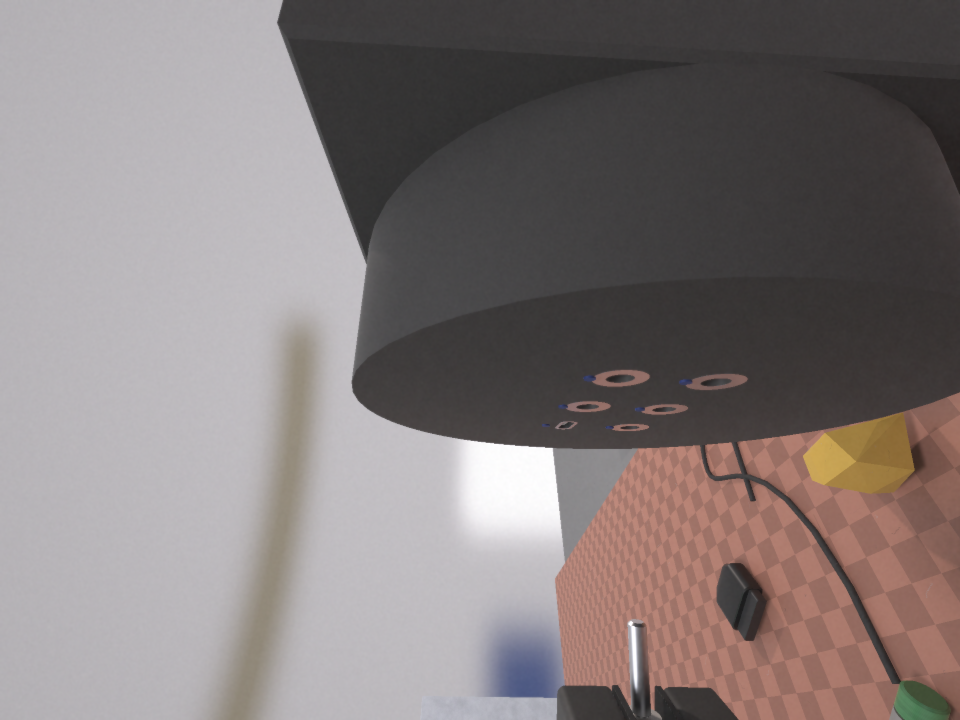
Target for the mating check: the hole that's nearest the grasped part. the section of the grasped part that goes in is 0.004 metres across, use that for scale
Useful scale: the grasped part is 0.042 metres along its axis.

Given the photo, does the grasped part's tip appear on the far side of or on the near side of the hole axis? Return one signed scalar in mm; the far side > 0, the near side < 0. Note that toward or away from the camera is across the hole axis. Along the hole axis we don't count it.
-0.8
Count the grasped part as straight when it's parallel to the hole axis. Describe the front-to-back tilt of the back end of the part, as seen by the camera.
Leaning away from the camera
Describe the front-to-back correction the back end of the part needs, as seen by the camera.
Leaning toward the camera
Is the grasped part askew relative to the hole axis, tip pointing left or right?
Right
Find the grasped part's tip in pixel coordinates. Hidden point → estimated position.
(636, 621)
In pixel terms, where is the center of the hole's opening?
(629, 427)
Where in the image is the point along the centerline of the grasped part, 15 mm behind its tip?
(640, 698)
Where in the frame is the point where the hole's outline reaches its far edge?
(629, 429)
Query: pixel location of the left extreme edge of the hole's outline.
(620, 427)
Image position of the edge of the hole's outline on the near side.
(629, 425)
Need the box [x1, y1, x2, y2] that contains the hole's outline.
[620, 425, 639, 429]
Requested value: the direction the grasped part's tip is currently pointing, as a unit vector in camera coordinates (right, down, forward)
[0.03, -0.97, 0.23]
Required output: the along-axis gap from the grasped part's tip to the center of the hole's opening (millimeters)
43.5 mm
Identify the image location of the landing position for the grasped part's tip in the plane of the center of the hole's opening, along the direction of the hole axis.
(621, 427)
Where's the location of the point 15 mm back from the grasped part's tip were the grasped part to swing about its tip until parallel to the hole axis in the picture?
(643, 702)
